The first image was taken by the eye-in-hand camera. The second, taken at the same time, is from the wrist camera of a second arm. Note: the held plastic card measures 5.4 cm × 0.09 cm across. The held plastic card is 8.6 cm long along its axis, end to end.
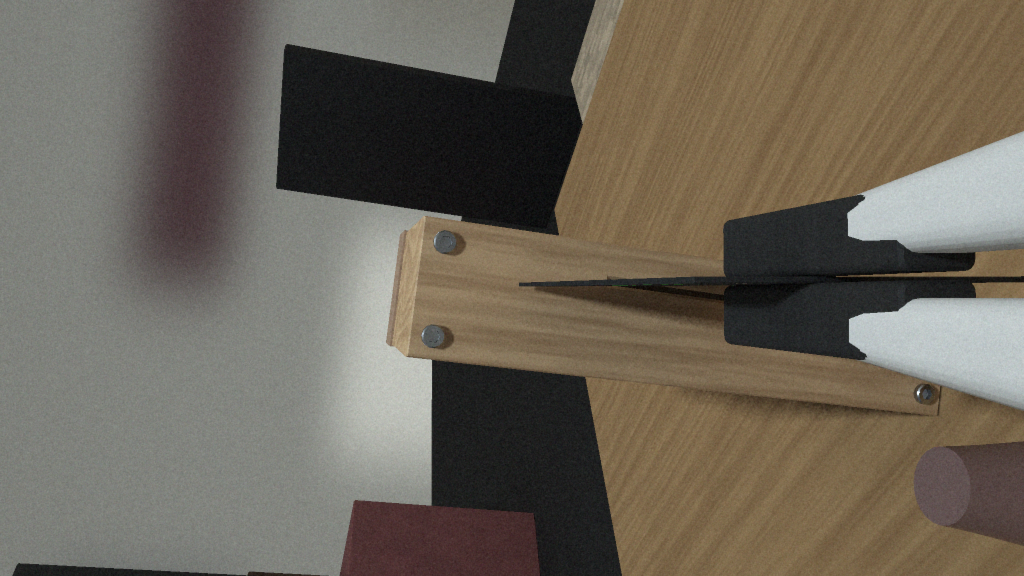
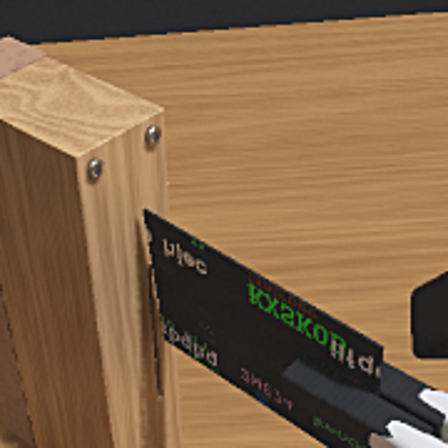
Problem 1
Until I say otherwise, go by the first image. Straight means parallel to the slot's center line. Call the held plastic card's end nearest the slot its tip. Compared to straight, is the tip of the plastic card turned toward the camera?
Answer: Yes
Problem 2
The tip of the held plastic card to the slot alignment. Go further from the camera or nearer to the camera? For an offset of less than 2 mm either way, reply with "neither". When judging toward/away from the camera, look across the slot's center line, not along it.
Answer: further
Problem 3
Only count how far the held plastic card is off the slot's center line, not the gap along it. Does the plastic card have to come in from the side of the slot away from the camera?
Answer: No
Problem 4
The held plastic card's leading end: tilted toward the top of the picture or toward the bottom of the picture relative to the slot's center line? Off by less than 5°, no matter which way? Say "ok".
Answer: ok
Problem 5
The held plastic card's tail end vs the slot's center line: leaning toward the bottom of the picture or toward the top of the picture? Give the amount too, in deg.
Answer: 0.5° down
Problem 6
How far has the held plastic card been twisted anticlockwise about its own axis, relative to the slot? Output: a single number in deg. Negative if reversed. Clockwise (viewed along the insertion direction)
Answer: 7.7
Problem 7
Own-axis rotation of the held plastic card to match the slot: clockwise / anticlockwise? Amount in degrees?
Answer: 7.7° clockwise
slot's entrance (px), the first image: (712,296)
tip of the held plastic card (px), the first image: (626,284)
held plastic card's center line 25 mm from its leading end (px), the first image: (672,283)
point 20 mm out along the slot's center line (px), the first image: (752,296)
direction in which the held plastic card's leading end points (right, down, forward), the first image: [-0.26, 0.00, 0.97]
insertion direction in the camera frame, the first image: [-0.21, 0.01, 0.98]
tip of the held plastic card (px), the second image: (154,278)
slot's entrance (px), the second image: (156,335)
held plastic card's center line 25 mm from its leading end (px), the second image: (213,314)
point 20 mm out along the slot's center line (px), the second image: (200,362)
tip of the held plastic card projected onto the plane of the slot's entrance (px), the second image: (151,276)
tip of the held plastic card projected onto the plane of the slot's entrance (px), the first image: (624,284)
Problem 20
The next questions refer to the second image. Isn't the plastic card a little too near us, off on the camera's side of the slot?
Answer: Yes
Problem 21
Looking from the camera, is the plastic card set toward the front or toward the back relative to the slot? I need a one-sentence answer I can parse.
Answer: It is set toward the front.
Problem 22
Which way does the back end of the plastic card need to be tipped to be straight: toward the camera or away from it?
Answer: The back end needs to be tipped toward the camera.
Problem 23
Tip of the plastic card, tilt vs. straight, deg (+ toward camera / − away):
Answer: 2.0°
